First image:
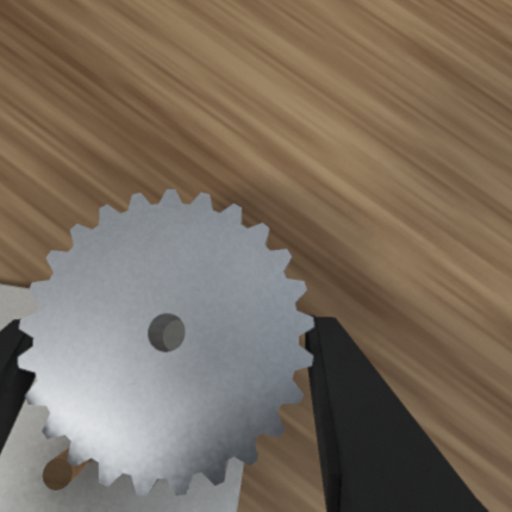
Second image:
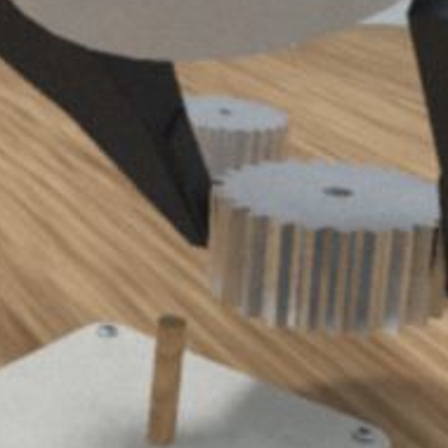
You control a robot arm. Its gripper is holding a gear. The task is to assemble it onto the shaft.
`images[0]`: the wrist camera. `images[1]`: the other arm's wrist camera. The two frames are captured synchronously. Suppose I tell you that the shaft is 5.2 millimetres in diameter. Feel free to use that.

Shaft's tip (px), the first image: (57, 474)
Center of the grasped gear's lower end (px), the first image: (179, 336)
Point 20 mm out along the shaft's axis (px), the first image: (27, 499)
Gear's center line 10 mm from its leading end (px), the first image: (172, 334)
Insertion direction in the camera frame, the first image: [-0.07, 0.29, 0.96]
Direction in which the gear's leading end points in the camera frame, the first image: [0.00, 0.30, 0.95]
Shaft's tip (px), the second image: (172, 321)
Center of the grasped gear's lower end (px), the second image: (329, 286)
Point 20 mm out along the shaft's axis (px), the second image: (183, 214)
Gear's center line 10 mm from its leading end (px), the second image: (333, 236)
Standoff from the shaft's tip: 4.0 mm
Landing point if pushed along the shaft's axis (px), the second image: (326, 305)
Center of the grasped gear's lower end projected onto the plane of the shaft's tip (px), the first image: (179, 336)
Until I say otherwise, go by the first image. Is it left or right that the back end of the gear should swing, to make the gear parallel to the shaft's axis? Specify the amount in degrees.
4° right
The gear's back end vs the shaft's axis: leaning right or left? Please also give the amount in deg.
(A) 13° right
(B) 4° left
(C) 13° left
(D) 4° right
B
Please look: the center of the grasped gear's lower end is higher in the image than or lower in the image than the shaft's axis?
Higher
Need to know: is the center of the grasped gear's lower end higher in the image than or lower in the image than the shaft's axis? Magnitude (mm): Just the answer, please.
23.3 mm higher
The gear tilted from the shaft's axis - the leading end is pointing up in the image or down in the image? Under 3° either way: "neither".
neither
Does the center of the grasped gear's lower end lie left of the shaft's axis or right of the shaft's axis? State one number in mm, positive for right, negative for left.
20.7
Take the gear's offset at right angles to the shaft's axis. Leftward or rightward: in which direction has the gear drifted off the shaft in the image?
Rightward
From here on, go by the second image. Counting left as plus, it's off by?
-27.4 mm
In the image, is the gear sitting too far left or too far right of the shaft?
Right
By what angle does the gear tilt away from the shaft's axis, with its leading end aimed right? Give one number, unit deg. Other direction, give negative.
3
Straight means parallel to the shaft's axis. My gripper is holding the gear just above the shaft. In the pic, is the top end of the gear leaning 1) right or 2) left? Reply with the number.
2
